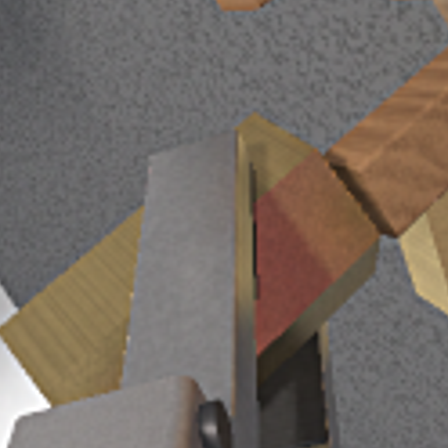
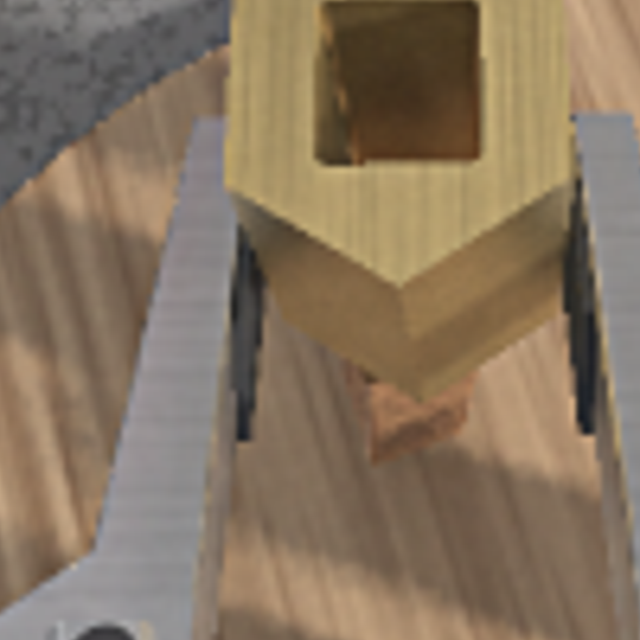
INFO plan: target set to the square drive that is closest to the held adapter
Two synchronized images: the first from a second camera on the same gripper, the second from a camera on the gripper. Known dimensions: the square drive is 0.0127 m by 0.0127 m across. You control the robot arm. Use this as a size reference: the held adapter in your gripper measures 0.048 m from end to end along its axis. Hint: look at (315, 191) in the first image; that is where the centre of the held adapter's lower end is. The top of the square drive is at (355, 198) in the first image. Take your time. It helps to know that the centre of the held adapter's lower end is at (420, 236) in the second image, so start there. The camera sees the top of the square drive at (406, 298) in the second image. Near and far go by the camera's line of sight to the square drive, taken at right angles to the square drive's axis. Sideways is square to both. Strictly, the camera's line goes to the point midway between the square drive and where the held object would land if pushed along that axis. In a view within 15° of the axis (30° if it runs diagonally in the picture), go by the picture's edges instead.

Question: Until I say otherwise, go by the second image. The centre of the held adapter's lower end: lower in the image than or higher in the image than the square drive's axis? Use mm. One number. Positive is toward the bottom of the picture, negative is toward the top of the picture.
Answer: -5
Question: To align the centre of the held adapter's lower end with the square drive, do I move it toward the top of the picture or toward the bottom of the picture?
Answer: down
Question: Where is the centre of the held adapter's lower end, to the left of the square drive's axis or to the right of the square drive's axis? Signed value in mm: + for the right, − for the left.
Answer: 1
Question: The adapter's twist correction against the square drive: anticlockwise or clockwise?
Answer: The twist correction is anticlockwise.
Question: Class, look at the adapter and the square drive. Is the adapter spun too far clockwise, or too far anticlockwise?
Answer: clockwise
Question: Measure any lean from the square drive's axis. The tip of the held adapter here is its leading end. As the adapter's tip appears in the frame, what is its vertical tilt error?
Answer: Tip tilted down
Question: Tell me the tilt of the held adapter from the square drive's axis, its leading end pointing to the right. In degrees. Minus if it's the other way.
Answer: 3
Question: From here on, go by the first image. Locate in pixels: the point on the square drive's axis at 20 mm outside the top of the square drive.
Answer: (257, 286)
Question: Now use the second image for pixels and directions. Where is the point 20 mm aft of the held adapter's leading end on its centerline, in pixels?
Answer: (412, 179)
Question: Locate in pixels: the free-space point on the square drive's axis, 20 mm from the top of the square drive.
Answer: (407, 254)
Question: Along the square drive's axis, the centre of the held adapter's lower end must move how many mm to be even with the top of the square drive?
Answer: 3 mm
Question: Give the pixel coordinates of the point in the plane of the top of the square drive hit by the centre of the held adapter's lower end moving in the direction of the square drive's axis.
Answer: (420, 243)
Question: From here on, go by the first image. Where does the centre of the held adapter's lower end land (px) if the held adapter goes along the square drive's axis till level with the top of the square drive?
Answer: (329, 178)
